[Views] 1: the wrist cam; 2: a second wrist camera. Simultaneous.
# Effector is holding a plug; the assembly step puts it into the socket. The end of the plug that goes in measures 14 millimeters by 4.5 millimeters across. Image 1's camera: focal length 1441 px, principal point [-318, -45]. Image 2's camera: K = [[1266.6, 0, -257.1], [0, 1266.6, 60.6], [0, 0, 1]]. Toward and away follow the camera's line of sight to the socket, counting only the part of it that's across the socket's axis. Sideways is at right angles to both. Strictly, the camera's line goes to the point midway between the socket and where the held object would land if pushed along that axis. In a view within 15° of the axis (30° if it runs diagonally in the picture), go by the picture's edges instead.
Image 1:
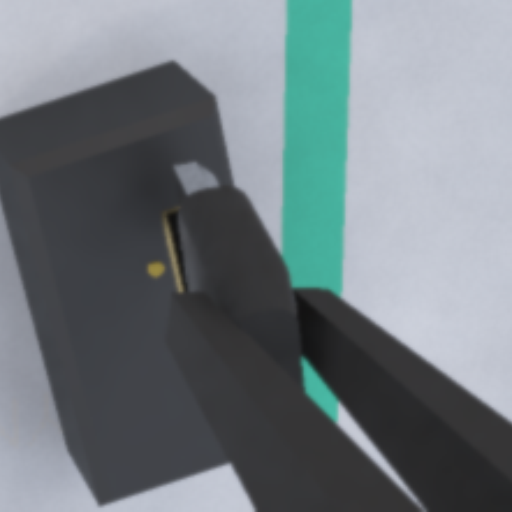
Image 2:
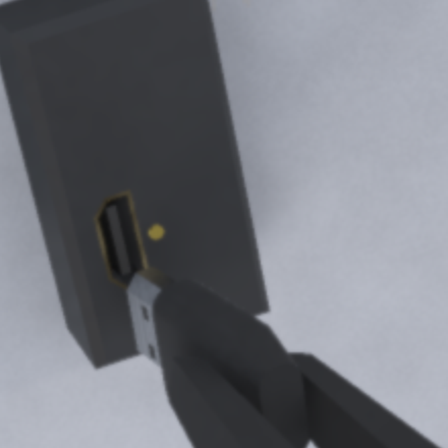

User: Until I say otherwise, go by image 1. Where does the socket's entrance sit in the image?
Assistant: [193, 255]

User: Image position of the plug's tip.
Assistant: [198, 210]

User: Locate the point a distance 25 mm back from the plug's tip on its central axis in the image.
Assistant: [259, 334]

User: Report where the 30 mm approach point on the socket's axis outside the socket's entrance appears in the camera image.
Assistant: [314, 391]

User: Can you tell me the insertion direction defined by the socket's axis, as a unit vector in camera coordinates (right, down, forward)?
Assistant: [-0.10, -0.30, 0.95]

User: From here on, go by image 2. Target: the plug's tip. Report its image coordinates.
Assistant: [145, 314]

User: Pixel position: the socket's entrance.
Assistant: [121, 243]

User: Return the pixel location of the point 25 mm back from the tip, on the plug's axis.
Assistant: [260, 396]

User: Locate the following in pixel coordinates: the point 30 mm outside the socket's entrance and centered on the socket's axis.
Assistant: [217, 351]

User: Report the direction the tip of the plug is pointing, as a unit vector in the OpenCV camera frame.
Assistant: [-0.27, -0.21, 0.94]

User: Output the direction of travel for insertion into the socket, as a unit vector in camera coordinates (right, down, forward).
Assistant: [-0.10, -0.30, 0.95]

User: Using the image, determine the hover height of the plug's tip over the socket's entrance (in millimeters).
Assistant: 4.7 mm

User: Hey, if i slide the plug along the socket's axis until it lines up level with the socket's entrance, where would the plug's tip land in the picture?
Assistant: [132, 298]

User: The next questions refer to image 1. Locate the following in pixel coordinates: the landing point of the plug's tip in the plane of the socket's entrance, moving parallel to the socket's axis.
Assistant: [182, 193]

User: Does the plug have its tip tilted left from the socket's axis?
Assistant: No

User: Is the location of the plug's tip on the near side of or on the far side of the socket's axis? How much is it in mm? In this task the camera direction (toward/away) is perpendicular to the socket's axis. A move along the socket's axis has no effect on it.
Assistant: Near side, 8.4 mm

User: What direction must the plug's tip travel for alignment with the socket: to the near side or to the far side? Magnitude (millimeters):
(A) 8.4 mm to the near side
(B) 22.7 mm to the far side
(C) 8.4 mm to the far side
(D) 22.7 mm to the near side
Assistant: C

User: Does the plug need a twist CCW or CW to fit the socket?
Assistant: It needs a 4° twist CCW.
